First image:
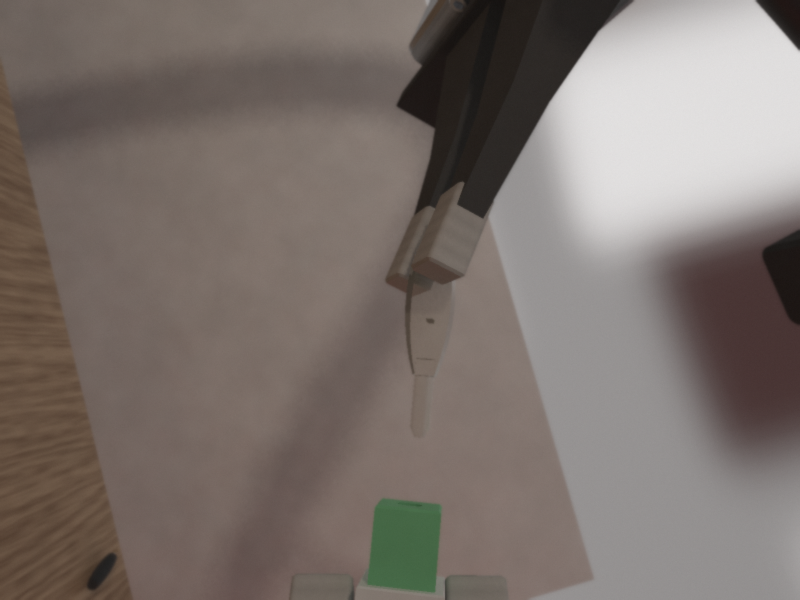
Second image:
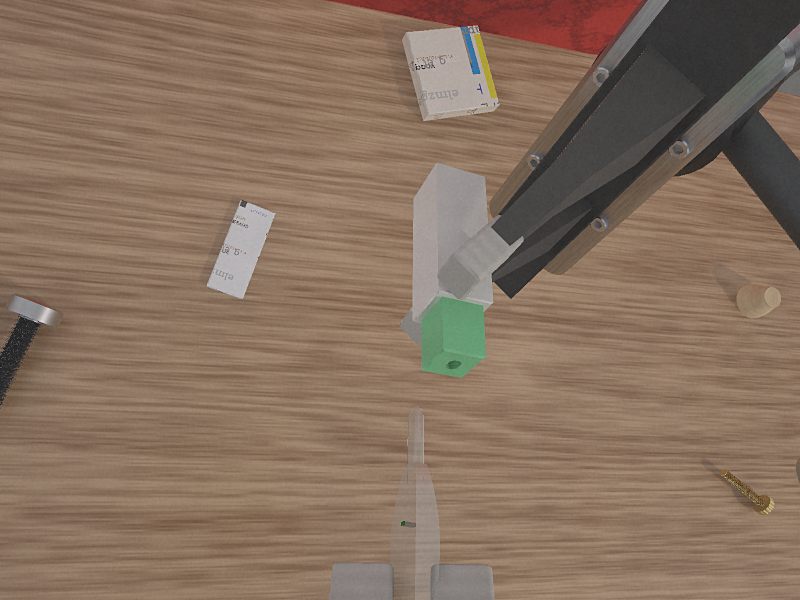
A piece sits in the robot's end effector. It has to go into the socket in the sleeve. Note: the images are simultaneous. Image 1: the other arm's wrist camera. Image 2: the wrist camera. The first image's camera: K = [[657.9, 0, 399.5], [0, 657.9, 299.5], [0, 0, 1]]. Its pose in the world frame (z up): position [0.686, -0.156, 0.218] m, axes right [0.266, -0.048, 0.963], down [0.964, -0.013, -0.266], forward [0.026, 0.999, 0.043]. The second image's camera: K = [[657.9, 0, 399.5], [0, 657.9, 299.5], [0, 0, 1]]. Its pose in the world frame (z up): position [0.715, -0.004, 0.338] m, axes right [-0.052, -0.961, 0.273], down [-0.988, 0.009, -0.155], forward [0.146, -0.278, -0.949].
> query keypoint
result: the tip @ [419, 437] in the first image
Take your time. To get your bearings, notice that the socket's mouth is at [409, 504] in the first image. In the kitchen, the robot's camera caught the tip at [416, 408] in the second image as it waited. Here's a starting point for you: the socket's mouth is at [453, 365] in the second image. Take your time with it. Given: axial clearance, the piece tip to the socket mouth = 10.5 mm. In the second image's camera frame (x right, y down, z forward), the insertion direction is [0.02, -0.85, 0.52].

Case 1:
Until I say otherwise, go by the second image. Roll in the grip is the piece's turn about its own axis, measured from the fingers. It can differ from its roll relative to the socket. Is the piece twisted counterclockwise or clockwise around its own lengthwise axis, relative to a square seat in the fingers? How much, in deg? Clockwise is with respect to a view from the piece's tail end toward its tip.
Clockwise, 31.4°
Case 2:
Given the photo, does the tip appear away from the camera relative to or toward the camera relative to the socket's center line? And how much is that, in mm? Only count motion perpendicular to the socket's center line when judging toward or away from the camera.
Toward, 3.5 mm
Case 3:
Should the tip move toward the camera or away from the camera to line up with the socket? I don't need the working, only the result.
Away
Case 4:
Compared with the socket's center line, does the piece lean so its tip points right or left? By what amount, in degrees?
Right, 0.4°
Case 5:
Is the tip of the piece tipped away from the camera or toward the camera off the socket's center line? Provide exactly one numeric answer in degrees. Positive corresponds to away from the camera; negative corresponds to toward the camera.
0.1
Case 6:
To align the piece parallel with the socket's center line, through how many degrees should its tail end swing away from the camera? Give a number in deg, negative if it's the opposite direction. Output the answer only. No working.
0.1
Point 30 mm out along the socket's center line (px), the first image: [425, 321]
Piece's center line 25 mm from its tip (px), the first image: [430, 298]
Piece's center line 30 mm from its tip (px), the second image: [414, 582]
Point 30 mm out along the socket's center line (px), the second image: [457, 521]
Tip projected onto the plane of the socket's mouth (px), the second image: [416, 357]
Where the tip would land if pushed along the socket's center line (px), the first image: [413, 498]
